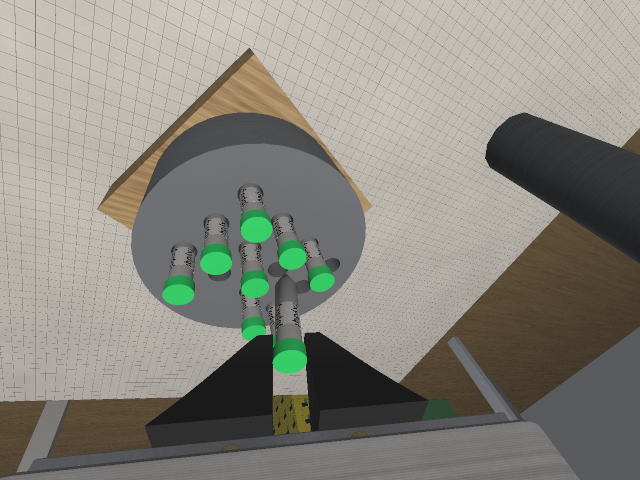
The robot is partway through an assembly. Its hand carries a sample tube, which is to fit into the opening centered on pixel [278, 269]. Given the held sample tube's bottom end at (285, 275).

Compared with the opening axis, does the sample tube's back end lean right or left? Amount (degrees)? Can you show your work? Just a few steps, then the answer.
Tip at (285, 275)
50 mm back along its center line: (289, 348)
If it were straight, that would be at (305, 356)
The difference has a component of 13.9 px left
At about 2.49 px/mm, that's 13.9 / 2.49 = 5.6 mm
Its back end leans asin(5.6 / 50) = 6° that way, so its tip points right
Final answer: left, 6°

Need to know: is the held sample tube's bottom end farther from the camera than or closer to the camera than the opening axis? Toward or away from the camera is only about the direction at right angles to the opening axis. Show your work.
Tip at (285, 275), opening at (278, 269)
Gap along the axis ≈ 18.5 mm
Pushed straight in, it lands at (279, 254)
Its miss has a component of 14.0 px closer to the camera
Scale that way ≈ 1.26 px/mm
Offset = 14.0 / 1.26 = 11.1 mm
Final answer: closer

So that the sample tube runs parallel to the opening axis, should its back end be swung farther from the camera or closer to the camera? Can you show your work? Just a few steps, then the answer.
Tip at (285, 275)
50 mm back along its center line: (289, 348)
If it were straight, that would be at (305, 356)
The difference has a component of 10.7 px closer to the camera
At about 1.38 px/mm, that's 10.7 / 1.38 = 7.8 mm
Its back end leans asin(7.8 / 50) = 9° that way, so its tip points farther from the camera
Final answer: farther

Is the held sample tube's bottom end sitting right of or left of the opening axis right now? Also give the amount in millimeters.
right, 3.0 mm
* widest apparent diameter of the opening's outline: 21 px
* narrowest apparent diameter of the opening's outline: 15 px
